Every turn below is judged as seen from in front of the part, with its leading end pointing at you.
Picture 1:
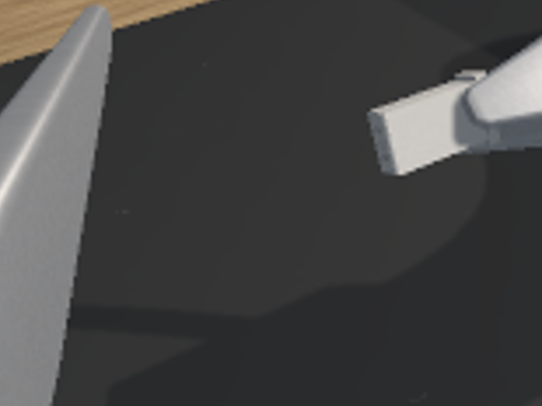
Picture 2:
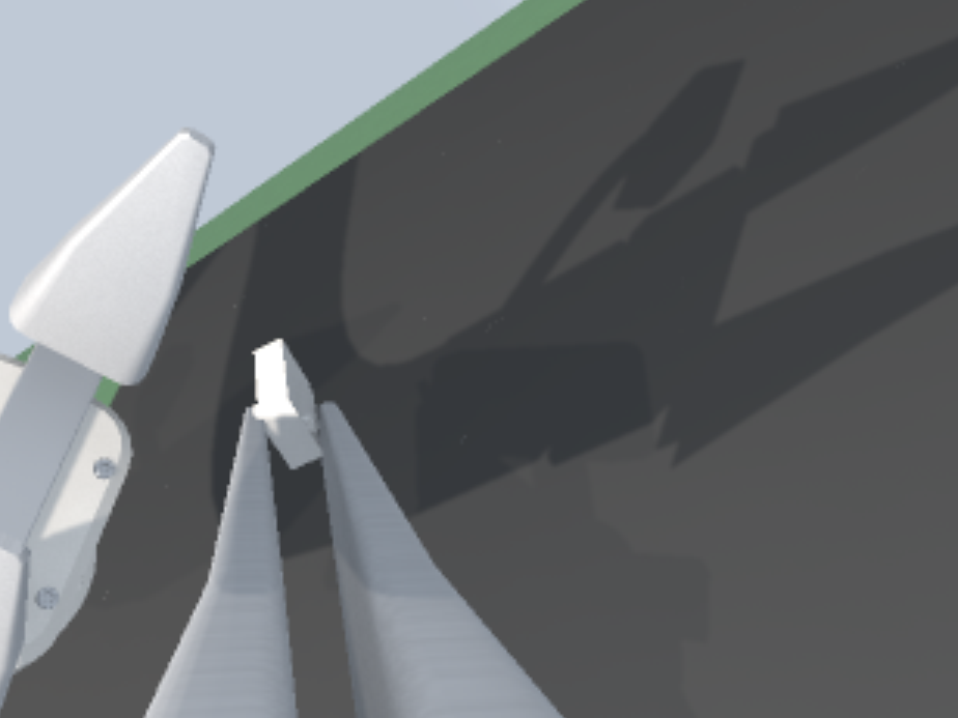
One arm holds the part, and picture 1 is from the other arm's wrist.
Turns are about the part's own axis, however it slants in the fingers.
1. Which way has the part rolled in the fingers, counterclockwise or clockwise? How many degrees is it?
Clockwise, 27.6°
